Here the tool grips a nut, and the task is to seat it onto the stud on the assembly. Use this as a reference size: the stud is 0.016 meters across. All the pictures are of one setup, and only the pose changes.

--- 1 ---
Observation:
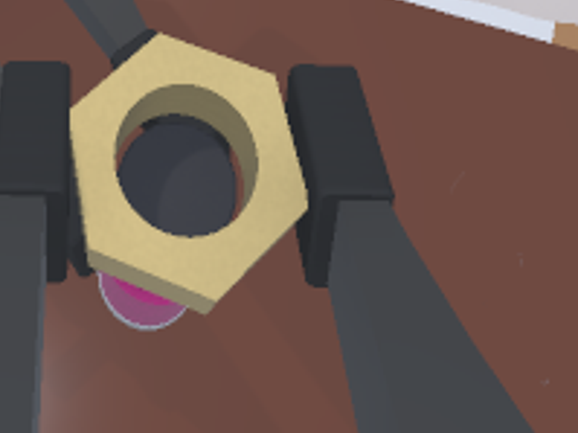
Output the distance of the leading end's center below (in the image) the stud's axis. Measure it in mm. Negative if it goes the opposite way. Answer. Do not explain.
-0.1

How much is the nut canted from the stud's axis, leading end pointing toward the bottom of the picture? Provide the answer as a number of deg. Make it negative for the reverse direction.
1

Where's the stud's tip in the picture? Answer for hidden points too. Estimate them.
(177, 184)

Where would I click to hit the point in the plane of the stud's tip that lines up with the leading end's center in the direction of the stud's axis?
(177, 183)

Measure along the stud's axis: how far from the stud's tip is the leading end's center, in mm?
Hard to tell from nearly end-on: probably 0 to 9 mm. A side view would settle it.

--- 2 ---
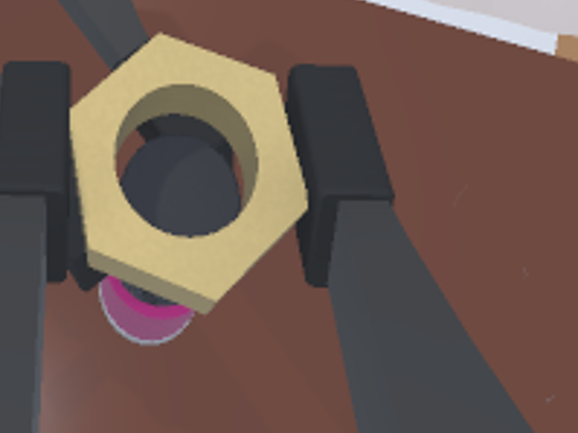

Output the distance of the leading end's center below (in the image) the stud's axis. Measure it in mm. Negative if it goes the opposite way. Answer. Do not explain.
-1.6

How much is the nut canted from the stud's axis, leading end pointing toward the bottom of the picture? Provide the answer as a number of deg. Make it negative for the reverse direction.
0

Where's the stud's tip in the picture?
(180, 196)

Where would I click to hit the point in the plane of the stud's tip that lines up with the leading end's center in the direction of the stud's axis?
(177, 182)

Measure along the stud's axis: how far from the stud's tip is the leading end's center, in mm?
Hard to tell from nearly end-on: probably 0 to 9 mm. A side view would settle it.

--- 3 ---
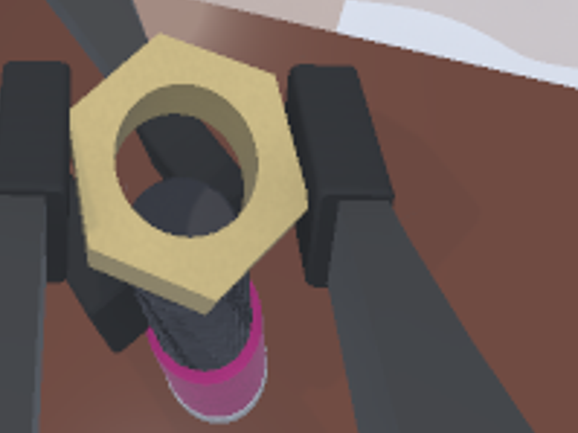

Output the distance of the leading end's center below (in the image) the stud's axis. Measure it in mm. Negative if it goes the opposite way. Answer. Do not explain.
-6.2

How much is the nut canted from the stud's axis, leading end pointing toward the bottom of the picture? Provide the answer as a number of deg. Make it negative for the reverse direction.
-5

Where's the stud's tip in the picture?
(181, 240)

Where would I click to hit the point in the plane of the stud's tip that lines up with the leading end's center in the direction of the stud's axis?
(179, 188)

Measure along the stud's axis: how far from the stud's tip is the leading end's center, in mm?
Hard to tell from nearly end-on: probably 0 to 11 mm. A side view would settle it.

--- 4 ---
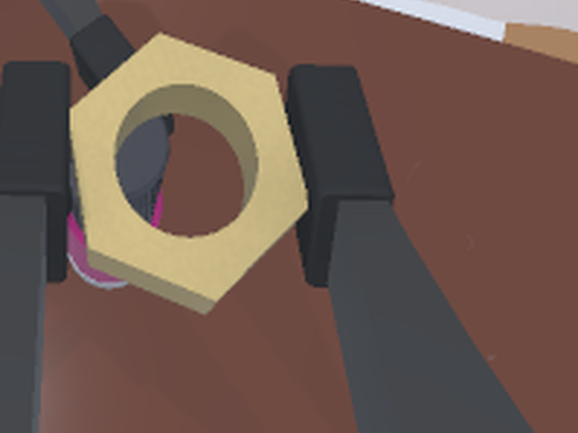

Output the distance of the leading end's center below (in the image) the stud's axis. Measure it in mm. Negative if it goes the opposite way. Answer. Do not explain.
10.4

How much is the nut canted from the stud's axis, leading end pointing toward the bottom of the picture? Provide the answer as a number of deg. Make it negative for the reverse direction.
0

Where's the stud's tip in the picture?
(118, 141)

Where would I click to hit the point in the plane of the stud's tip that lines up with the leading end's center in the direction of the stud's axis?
(166, 217)

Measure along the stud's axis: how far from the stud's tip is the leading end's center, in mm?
Hard to tell from nearly end-on: probably 15 to 34 mm. A side view would settle it.
